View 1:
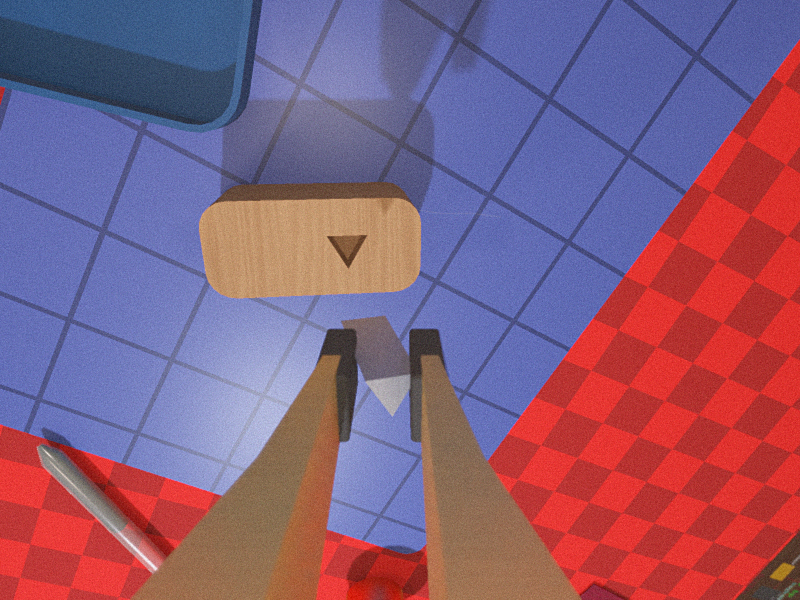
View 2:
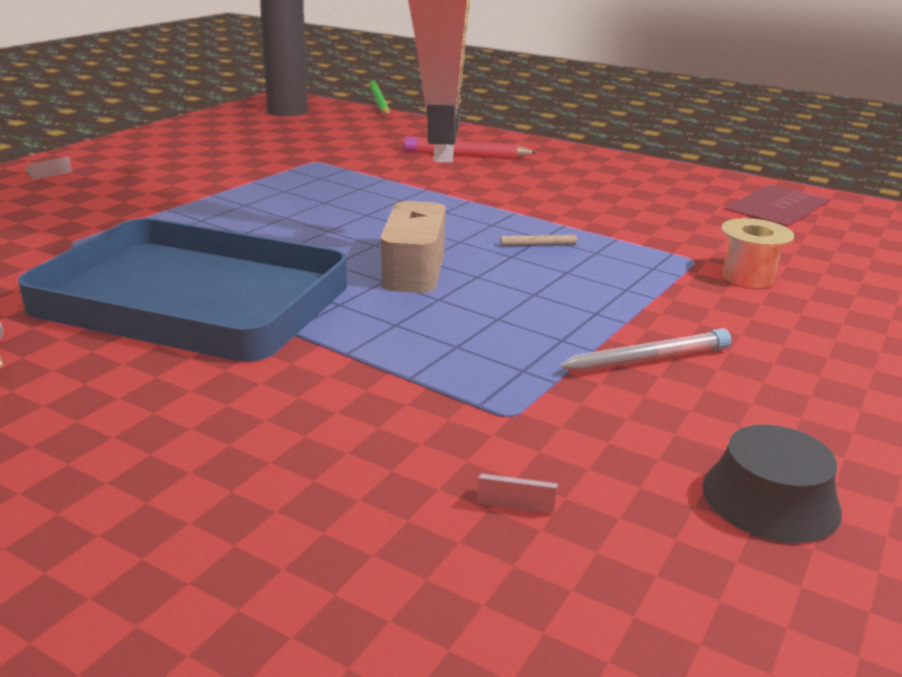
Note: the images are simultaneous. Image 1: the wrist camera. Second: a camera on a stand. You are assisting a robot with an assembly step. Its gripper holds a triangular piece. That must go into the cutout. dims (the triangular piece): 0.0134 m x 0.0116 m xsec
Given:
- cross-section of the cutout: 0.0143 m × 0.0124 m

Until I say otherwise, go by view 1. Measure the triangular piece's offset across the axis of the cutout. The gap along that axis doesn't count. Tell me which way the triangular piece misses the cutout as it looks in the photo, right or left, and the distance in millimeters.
Right, 2.4 millimeters

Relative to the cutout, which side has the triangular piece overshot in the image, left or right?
Right

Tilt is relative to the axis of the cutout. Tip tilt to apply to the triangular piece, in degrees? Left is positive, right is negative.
-9.3°

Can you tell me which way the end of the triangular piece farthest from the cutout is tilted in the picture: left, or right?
Right

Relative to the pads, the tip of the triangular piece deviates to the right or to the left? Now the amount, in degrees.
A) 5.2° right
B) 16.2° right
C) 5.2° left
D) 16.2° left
D

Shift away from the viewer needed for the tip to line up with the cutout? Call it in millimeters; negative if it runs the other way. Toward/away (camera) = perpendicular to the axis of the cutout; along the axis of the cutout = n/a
-15.1

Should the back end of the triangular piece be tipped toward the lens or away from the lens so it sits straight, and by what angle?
Toward the lens, 2.7°

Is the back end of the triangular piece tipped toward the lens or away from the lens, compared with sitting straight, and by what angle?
Away from the lens, 2.7°
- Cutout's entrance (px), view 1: (347, 246)
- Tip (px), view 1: (363, 329)
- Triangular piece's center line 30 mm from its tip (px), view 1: (389, 384)
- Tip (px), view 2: (440, 160)
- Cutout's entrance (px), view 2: (416, 215)
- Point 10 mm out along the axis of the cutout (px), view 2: (416, 200)
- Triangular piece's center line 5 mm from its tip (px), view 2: (441, 152)
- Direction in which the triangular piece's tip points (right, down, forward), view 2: [-0.08, 0.94, 0.32]
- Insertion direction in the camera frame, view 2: [-0.03, 0.88, 0.47]
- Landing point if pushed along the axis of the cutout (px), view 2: (439, 214)
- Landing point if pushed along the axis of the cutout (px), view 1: (358, 286)
